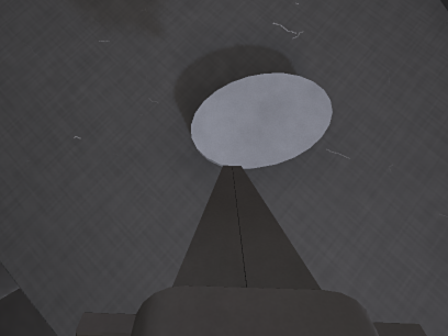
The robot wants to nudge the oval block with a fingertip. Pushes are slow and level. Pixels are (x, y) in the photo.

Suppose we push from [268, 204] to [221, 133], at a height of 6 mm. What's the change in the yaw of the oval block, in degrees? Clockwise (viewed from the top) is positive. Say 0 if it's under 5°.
30
